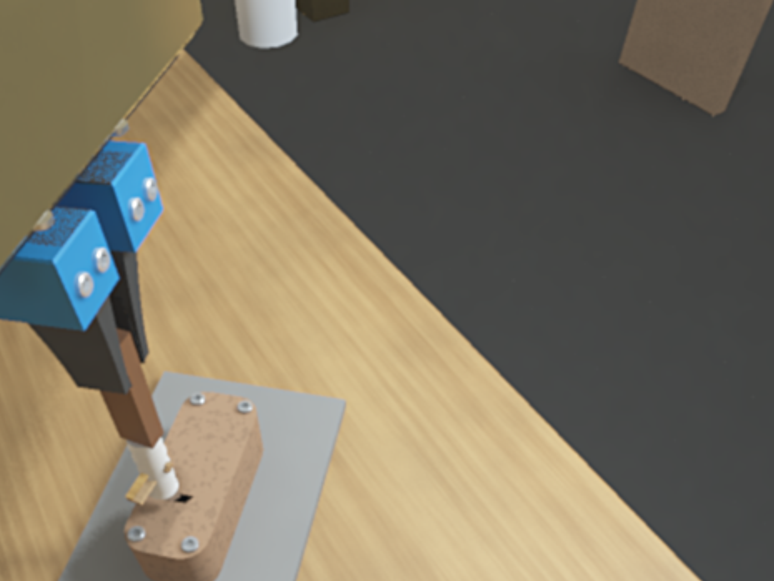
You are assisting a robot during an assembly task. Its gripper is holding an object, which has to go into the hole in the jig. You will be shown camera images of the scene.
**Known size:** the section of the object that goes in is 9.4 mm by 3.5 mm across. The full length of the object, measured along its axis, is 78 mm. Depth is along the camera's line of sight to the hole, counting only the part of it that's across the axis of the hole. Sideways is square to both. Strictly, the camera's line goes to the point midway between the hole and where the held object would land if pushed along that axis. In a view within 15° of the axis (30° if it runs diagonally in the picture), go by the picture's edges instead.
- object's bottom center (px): (166, 496)
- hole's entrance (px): (179, 497)
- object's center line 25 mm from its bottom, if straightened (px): (148, 453)
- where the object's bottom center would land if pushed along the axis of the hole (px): (169, 505)

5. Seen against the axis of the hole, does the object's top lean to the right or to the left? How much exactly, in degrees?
1 deg right

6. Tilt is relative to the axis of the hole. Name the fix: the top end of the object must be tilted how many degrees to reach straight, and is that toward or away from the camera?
3 degrees away from the camera

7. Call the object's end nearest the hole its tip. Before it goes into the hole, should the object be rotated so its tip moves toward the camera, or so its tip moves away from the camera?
It should be rotated so its tip moves toward the camera.

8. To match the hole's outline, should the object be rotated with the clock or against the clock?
against

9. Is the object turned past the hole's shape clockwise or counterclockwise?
clockwise
